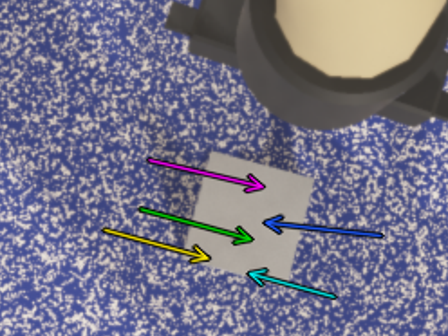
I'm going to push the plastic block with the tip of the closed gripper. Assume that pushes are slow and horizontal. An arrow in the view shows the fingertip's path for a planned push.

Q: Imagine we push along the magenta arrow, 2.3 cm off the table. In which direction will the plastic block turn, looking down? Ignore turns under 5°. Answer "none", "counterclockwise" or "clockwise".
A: clockwise
